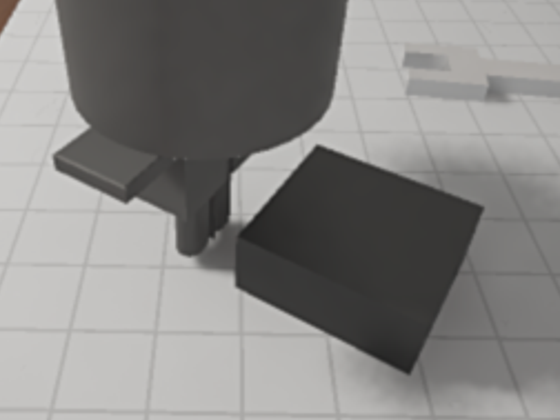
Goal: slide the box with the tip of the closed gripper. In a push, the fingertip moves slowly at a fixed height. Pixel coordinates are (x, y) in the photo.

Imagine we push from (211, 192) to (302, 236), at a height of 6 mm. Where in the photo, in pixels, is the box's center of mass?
(358, 247)

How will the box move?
It slides along with almost no turn.
